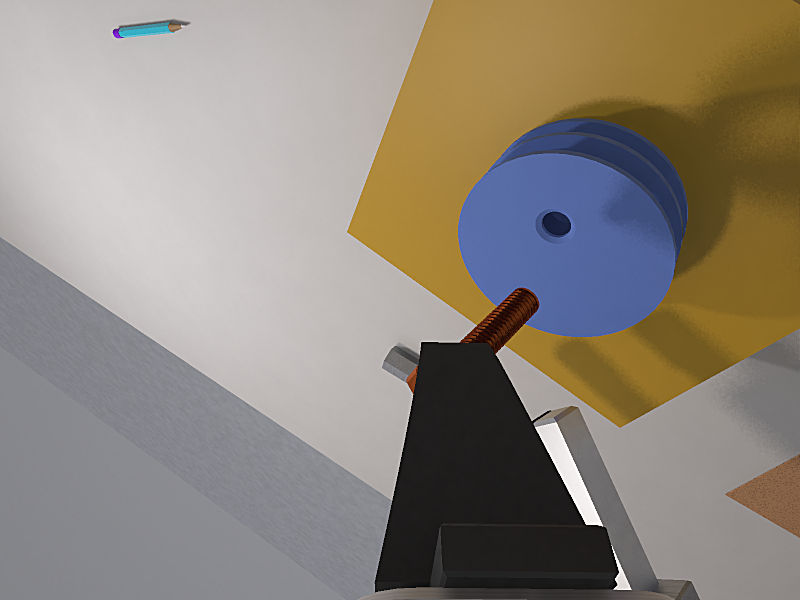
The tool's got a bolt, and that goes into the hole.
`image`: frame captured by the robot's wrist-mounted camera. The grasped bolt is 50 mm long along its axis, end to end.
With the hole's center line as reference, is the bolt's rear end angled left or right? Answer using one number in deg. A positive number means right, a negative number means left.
-11
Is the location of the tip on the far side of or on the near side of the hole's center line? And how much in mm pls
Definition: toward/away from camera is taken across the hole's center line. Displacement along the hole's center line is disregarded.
Near side, 1 mm
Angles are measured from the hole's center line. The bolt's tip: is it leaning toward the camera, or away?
toward
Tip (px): [526, 299]
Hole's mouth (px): [554, 226]
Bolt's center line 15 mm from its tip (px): [500, 325]
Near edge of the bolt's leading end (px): [531, 290]
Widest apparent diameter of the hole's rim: 30 px
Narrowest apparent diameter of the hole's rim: 25 px
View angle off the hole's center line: 34 degrees
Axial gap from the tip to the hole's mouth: 45 mm
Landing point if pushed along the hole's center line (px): [566, 229]
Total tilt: 12 degrees
